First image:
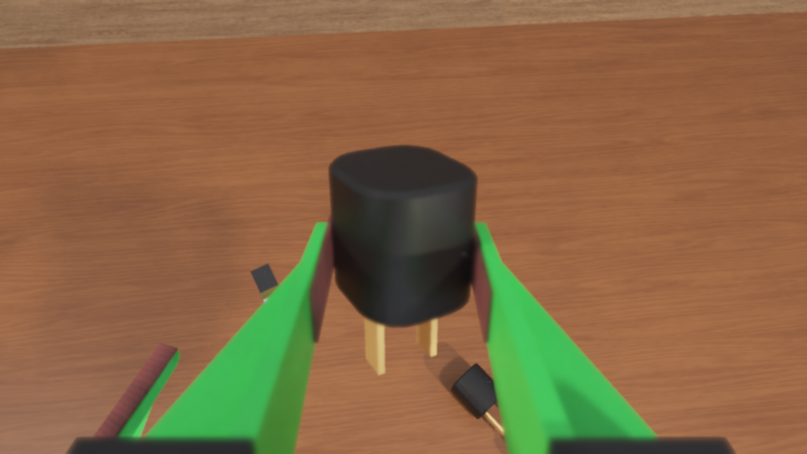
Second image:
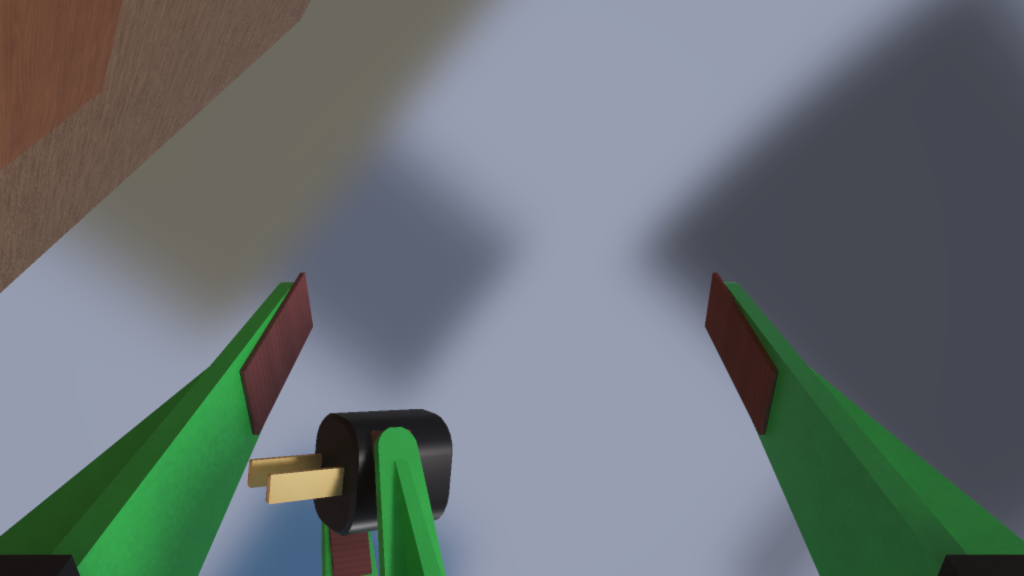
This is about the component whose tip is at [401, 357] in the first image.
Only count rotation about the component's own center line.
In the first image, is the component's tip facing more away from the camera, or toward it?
Away

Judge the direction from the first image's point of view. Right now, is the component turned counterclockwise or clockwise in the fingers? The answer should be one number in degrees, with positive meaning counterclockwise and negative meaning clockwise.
+28
